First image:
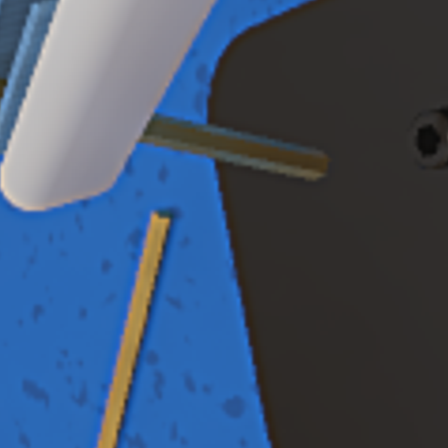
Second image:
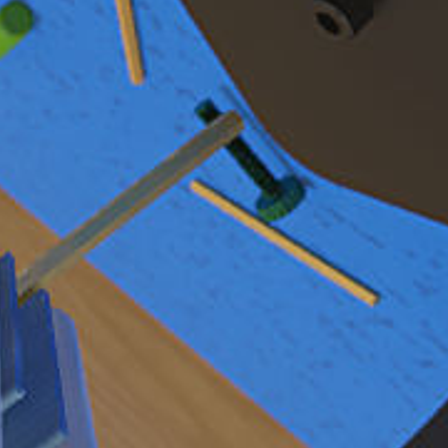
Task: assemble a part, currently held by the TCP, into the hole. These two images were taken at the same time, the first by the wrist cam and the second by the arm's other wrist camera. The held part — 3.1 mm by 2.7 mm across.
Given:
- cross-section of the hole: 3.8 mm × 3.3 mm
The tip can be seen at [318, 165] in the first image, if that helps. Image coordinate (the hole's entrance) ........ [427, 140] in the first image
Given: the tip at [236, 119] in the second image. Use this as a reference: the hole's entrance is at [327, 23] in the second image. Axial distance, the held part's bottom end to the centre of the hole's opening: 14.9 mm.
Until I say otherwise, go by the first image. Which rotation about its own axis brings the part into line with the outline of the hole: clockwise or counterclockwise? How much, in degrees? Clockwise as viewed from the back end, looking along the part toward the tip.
Hard to tell from this view: probably between 38° clockwise and 8° clockwise. A closer look or another angle would help.
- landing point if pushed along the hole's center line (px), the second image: [326, 27]

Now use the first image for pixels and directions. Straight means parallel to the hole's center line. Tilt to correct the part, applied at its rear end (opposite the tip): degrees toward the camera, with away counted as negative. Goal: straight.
-8°

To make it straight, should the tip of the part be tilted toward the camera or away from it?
The tip should be tilted 8° toward the camera.
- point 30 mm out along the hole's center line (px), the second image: [144, 210]
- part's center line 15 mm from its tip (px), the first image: [216, 143]
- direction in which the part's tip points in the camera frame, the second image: [0.76, -0.60, 0.27]
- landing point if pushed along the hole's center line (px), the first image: [424, 148]
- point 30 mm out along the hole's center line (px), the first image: [206, 177]

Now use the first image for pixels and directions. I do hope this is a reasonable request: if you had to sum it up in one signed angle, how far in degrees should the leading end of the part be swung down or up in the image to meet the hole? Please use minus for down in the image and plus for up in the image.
+15°

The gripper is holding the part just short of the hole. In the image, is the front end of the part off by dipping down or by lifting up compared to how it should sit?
down
